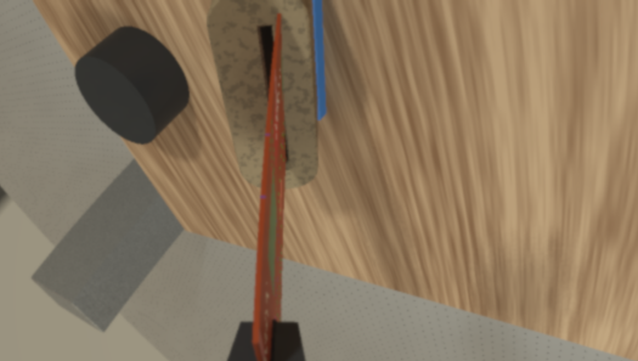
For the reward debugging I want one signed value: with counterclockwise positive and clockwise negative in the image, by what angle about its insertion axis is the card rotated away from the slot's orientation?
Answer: -4°

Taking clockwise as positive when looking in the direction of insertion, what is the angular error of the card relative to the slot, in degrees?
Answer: 4°

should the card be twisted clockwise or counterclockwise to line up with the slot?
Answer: counterclockwise

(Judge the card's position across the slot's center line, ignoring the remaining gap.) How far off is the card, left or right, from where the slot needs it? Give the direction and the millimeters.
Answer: 1 mm right

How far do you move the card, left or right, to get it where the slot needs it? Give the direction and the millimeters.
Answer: 1 mm left

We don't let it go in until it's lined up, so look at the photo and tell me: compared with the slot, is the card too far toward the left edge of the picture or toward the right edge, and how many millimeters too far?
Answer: Toward the right edge, 1 mm

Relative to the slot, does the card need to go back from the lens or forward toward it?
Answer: Back from the lens, 5 mm.
